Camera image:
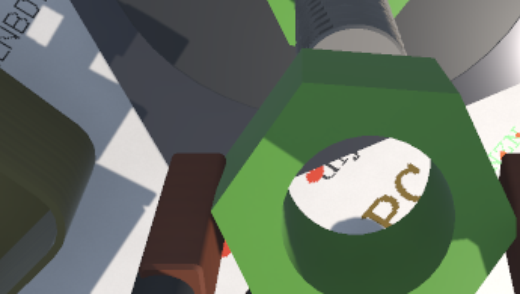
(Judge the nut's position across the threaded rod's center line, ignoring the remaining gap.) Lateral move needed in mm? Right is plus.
2.2 mm

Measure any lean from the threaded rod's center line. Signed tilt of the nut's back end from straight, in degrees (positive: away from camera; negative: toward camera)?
-12°

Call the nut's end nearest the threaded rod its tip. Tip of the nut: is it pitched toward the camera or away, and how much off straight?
Away, 12°
